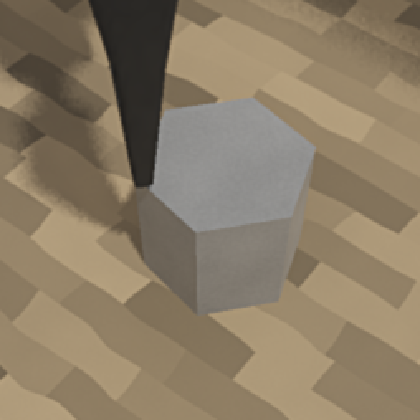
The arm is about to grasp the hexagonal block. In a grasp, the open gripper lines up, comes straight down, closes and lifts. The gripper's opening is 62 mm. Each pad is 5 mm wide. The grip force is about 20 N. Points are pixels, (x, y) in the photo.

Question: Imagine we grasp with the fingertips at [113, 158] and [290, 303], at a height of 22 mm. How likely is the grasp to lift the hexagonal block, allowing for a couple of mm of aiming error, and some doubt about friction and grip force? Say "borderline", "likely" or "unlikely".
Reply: borderline
